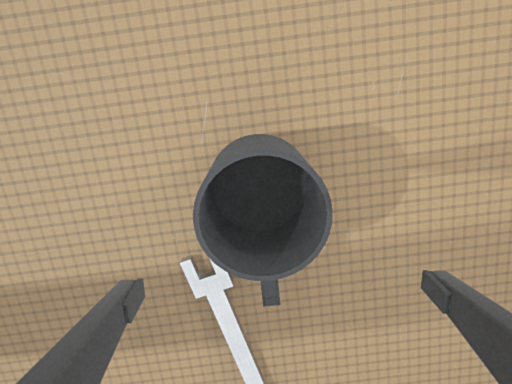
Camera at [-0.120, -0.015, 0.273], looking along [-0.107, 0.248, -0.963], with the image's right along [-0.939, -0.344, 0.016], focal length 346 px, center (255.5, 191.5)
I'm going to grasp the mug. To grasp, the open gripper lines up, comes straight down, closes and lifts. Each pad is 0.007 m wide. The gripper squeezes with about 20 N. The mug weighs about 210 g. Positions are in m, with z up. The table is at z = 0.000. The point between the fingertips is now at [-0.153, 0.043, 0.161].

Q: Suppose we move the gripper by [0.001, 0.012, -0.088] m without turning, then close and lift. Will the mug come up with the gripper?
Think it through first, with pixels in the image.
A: Open fingertips: [180, 226] and [343, 221]
Their height above the table: 0.073 m
Way in: clear.
The fingers overlap it by 0.006 m from their tips.
Width at the pads: 0.081 m
Once gripped, the pads press on it head-on.
Weight: about 210 g
Center of mass: [261, 204], 0.004 m horizontally from the middle of where it's gripped
The pads can hold that.
Answer: Yes.

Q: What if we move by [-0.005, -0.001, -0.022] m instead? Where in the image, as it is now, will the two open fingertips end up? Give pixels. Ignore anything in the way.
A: [172, 261] and [407, 254]

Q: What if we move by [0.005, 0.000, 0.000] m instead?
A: [130, 282] and [407, 274]
